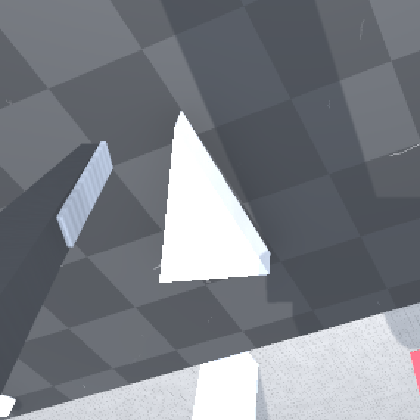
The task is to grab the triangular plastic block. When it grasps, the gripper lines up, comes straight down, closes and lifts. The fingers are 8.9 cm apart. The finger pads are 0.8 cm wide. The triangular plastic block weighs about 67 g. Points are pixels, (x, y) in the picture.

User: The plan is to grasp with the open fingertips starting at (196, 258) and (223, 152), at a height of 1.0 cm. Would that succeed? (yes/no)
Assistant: no
